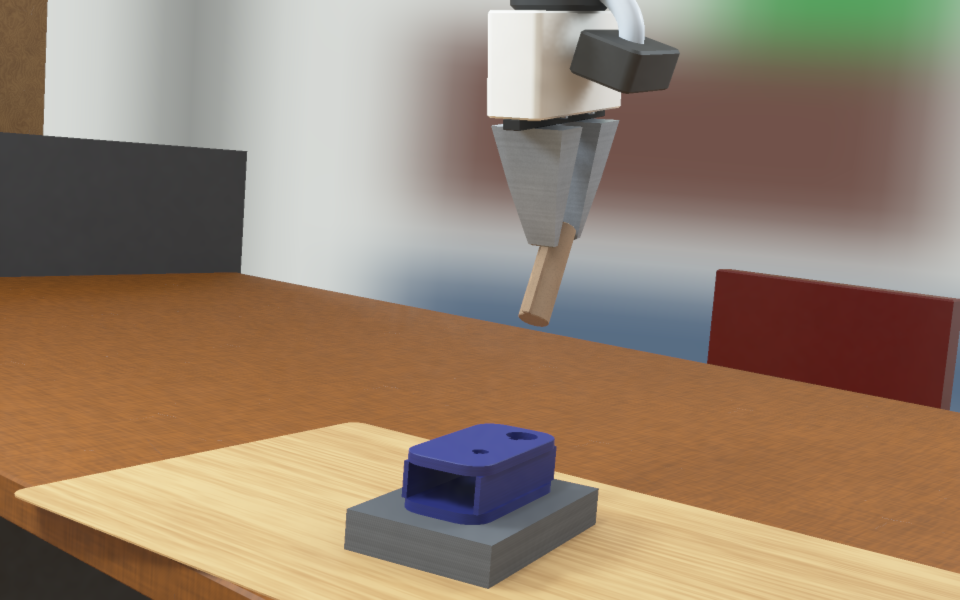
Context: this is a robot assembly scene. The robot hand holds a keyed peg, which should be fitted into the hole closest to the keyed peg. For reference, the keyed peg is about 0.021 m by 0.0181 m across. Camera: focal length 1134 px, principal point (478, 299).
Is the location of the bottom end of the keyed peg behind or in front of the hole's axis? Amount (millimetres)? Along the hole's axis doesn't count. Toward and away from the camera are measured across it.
Unclear from this view: somewhere between 2.0 mm in front and 9.0 mm behind. I'd look again from closer, or from another side.
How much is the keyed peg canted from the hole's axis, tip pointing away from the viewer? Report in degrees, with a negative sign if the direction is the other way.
-27
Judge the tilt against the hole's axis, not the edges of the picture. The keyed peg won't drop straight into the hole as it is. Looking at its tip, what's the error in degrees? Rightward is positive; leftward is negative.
-11°
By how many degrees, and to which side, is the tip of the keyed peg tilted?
11° to the left
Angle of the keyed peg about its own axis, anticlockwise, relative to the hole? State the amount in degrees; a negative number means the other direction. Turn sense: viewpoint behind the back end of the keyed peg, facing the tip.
-2
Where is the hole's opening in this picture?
(522, 435)
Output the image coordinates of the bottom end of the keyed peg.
(533, 320)
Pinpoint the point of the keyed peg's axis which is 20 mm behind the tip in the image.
(542, 289)
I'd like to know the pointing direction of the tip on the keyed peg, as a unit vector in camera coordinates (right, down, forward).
[-0.29, 0.90, -0.33]
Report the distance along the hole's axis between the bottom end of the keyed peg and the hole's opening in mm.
66.2 mm
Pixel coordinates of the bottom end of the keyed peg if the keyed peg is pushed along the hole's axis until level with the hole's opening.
(523, 433)
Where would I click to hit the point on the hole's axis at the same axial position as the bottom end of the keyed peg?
(531, 322)
